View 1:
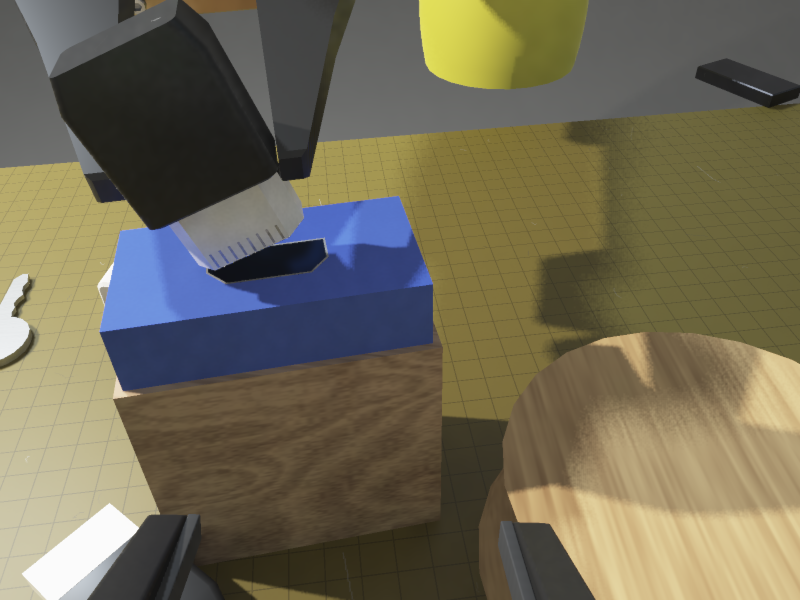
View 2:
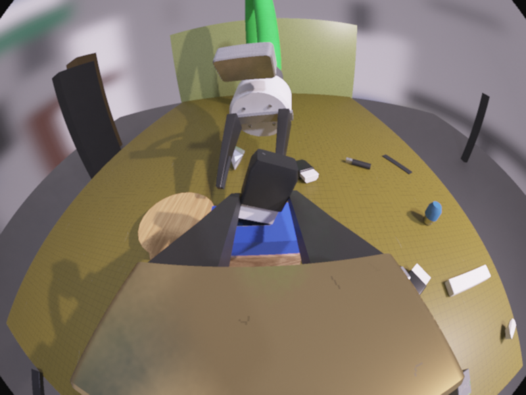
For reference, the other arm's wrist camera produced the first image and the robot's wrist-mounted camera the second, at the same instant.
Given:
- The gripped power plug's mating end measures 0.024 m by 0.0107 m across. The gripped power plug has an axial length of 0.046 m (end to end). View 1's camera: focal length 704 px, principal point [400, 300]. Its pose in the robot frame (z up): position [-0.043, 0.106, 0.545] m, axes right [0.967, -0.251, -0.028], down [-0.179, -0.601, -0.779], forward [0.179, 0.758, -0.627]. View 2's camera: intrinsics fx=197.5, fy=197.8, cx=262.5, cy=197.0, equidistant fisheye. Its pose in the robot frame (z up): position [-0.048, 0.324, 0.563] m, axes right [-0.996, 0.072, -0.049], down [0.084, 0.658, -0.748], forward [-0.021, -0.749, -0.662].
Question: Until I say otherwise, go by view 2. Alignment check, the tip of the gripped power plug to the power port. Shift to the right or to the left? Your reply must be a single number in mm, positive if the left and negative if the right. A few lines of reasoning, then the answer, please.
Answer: Leading end at [255, 215], power port at [252, 219]
Gap along the axis ≈ 5.2 mm
Pushed straight in, it lands at [255, 220]
Its miss has a component of 3.4 px to the right
Scale that way ≈ 1.42 px/mm
Offset = 3.4 / 1.42 = 2.4 mm
Final answer: 2.4
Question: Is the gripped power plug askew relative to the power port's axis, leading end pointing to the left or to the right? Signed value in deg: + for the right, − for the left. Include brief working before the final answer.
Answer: Leading end at [255, 215]
30 mm back along its center line: [268, 181]
If it were straight, that would be at [251, 179]
The difference has a component of 17.3 px to the right
At about 1.71 px/mm, that's 17.3 / 1.71 = 10.1 mm
Its top leans asin(10.1 / 30) = 20° that way, so its leading end points to the left
Final answer: -20
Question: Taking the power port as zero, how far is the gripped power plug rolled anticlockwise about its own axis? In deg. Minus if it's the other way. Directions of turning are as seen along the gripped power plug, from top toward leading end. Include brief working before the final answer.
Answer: Across its leading end, its midline runs from [238, 211] to [271, 218]
Matched to the power port, that would run from [238, 211] to [271, 218]
So it's rolled about 0°
Final answer: 0
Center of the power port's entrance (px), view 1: [267, 261]
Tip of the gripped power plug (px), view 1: [251, 239]
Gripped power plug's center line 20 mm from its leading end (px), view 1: [199, 161]
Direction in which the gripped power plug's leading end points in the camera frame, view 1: [0.36, 0.68, 0.64]
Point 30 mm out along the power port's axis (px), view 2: [248, 186]
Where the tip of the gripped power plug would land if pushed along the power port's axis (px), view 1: [255, 260]
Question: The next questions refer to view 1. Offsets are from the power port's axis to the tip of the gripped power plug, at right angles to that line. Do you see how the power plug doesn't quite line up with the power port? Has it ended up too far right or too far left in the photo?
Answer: It's ended up too far left.
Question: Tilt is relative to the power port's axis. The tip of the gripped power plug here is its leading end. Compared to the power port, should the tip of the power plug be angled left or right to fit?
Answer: Left.
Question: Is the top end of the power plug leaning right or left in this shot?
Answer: Left.
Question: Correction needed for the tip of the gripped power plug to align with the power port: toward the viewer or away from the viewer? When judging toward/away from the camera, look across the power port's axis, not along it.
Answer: Toward
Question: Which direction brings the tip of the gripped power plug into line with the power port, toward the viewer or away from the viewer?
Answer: Toward
